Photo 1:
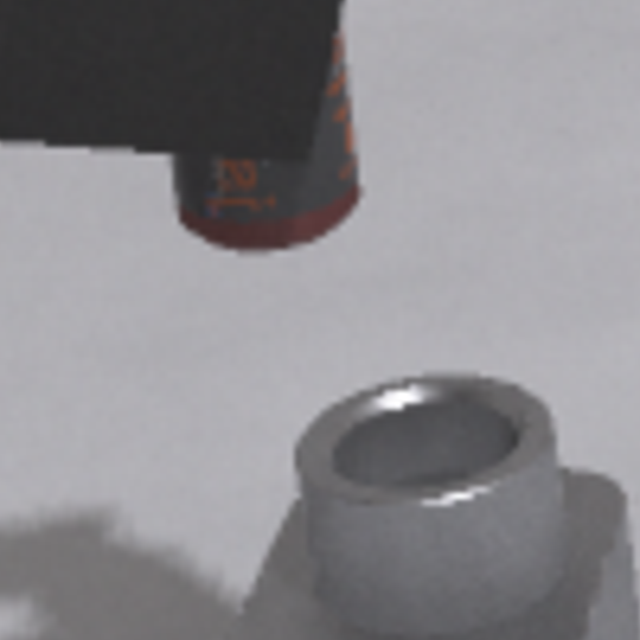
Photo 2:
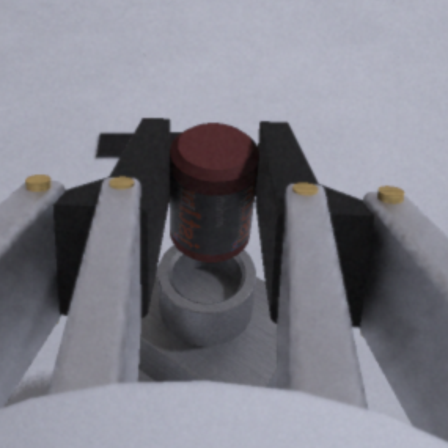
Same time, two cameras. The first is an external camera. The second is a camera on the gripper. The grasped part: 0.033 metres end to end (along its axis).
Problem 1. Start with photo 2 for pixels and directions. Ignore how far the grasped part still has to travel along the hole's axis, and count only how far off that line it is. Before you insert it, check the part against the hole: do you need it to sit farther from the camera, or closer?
Farther
